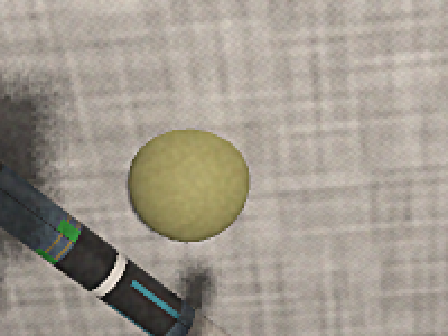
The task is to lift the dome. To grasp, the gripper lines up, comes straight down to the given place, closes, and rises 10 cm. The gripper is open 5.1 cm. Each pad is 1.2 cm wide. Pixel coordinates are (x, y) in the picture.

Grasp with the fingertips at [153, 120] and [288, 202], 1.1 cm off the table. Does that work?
No.
